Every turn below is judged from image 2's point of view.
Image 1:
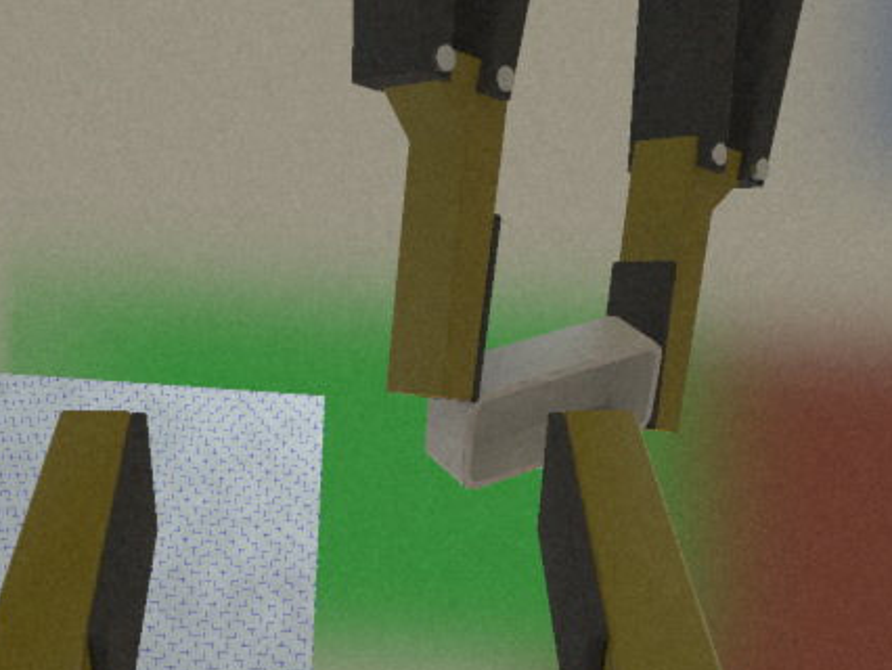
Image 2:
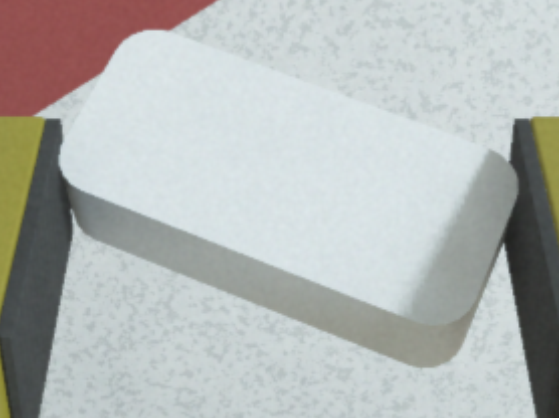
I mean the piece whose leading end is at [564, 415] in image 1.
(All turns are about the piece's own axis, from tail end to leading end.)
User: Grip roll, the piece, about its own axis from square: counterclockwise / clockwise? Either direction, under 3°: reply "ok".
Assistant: clockwise
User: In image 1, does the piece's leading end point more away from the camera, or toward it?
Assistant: toward
